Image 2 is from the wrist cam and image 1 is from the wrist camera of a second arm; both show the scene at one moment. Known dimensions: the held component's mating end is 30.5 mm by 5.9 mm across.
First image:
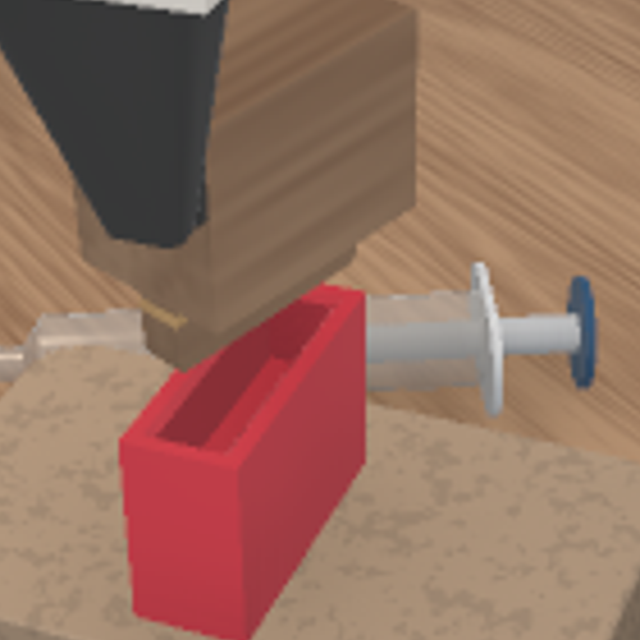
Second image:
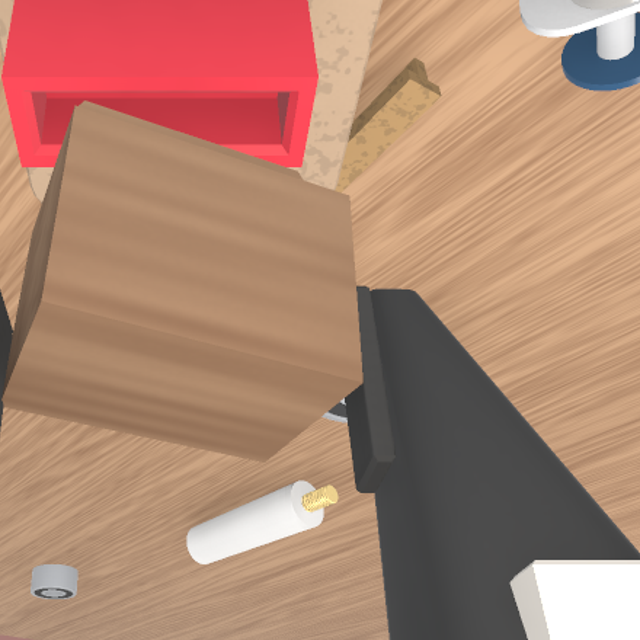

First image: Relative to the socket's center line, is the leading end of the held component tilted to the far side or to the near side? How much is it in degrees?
3 degrees to the far side

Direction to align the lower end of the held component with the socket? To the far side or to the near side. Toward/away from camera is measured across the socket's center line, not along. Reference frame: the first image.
Near side

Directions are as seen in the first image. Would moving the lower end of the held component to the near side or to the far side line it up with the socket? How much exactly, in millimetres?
3 mm to the near side

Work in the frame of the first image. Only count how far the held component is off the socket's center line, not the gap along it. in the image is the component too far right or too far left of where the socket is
too far right

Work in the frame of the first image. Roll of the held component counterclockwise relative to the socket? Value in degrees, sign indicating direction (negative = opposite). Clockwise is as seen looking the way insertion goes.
-21

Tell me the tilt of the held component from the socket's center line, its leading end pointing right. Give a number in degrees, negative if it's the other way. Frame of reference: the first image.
1

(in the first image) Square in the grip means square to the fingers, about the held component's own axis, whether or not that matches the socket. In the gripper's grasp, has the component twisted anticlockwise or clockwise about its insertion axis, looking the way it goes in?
Clockwise

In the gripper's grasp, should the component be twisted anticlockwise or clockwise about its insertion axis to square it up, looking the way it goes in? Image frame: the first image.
Anticlockwise
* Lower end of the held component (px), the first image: [253, 307]
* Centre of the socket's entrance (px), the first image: [247, 363]
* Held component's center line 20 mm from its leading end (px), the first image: [246, 163]
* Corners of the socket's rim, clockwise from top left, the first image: [268, 286], [333, 299], [223, 448], [153, 432]
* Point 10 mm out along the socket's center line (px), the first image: [243, 292]
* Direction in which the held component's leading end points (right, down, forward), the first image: [0.07, 0.73, 0.68]
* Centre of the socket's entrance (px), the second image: [160, 124]
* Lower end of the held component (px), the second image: [187, 152]
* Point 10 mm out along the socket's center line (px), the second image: [160, 179]
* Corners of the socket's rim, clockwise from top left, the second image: [30, 97], [290, 97], [282, 150], [40, 150]
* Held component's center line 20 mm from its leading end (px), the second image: [179, 275]
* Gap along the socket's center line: 6 mm
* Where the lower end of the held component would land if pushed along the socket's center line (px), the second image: [187, 122]
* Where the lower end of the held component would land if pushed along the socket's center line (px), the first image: [255, 347]

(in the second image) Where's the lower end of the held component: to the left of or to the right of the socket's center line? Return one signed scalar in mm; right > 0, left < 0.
4

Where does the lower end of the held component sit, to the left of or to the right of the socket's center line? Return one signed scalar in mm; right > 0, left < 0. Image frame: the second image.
4
